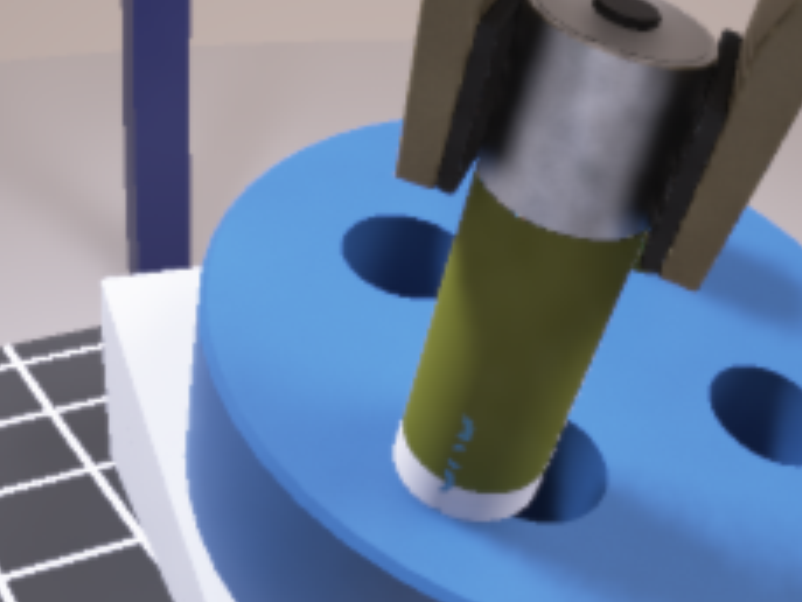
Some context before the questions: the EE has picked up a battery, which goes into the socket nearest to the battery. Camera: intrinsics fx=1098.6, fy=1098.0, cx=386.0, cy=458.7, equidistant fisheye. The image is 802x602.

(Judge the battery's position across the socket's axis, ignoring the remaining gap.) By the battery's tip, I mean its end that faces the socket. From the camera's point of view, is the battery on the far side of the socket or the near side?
The near side
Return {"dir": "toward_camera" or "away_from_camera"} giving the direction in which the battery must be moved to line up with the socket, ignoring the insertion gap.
{"dir": "away_from_camera"}
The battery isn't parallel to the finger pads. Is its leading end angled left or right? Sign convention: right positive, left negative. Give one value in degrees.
0
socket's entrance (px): (532, 460)
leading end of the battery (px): (466, 464)
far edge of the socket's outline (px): (550, 410)
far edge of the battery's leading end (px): (485, 418)
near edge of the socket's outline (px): (511, 515)
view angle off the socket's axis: 45 degrees
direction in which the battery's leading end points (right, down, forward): [-0.19, 0.66, 0.73]
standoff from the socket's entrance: 0.2 mm
